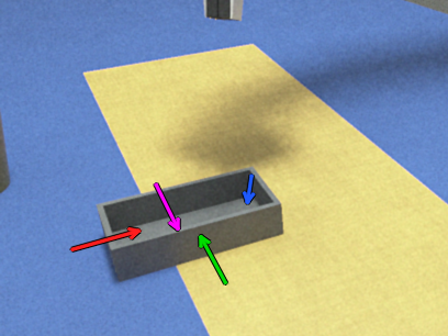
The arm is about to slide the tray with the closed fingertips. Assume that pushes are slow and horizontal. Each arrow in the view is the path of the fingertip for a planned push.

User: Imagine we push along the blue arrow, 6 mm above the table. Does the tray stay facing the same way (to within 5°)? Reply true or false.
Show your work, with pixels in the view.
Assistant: The push goes from (251, 175) to (247, 202).
In the view, it goes mostly down.
The center of mass is at (192, 223). Projected to the push's height, it's at (193, 228).
The push's line passes right of the center of mass.
Pushing down, right of the center of mass, turns it clockwise.
Answer: false
